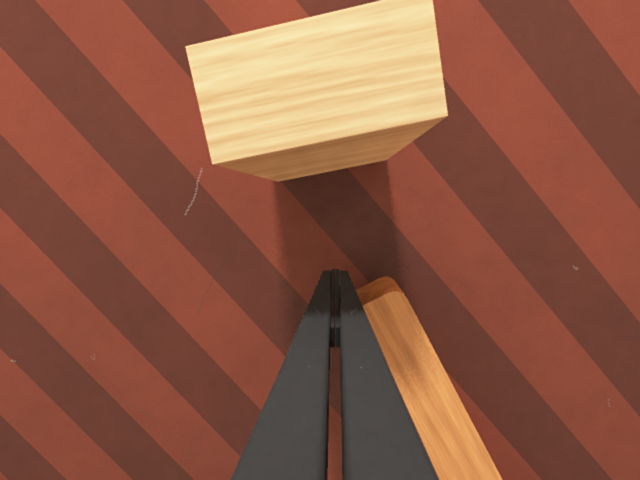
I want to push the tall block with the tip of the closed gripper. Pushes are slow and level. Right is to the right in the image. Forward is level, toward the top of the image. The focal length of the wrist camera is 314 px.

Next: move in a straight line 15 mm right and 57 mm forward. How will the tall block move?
It slides, and turns counterclockwise by about 35° (seen from above).

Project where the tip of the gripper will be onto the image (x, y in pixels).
[377, 123]

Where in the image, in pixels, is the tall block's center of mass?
[323, 124]

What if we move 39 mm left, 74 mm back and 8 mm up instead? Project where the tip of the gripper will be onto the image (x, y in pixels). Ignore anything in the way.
[235, 460]

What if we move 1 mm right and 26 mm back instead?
[337, 340]

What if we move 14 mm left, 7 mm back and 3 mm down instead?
[300, 291]

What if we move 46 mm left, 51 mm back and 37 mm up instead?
[181, 470]
